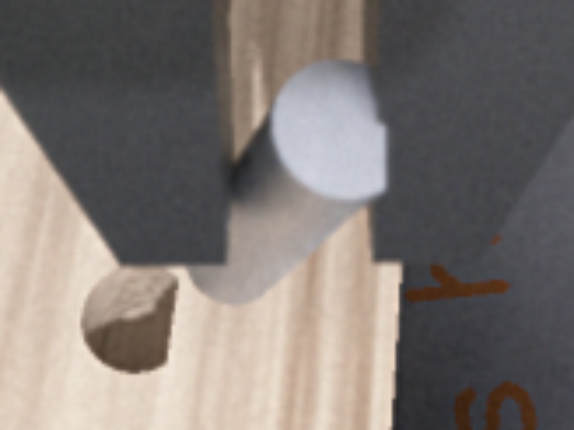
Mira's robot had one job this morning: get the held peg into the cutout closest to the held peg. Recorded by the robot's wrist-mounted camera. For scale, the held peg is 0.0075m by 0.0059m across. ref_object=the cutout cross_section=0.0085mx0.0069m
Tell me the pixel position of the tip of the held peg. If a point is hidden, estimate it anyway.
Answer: x=233, y=255
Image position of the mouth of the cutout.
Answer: x=137, y=317
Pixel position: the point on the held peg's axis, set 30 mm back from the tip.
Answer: x=325, y=149
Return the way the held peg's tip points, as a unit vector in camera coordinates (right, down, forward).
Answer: [-0.21, 0.32, 0.92]
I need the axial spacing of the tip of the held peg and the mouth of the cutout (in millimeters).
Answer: 2.6 mm
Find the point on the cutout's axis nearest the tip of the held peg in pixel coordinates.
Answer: x=134, y=305
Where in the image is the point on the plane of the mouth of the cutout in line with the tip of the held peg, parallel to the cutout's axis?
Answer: x=235, y=267
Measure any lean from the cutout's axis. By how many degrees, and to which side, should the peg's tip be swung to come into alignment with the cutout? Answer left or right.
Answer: 10 degrees, right
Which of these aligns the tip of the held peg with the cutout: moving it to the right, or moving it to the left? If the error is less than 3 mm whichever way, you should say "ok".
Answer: Left
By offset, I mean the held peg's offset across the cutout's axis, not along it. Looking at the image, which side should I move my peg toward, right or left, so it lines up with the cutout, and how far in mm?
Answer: Left, 7.9 mm
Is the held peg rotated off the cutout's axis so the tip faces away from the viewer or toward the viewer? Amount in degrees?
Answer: Away, 13 deg
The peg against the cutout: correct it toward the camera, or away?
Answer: toward the camera
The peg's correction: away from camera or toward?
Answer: Toward the camera.
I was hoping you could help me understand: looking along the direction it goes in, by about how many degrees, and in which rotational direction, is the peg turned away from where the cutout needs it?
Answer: 6° counterclockwise
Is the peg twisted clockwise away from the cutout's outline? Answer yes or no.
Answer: No
